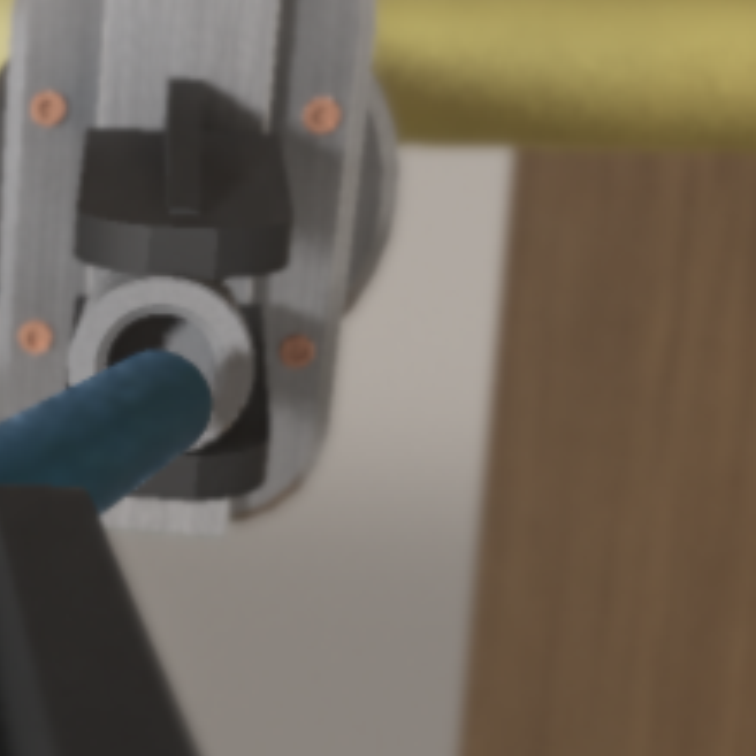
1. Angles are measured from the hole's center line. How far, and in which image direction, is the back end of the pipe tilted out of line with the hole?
14.3° to the left
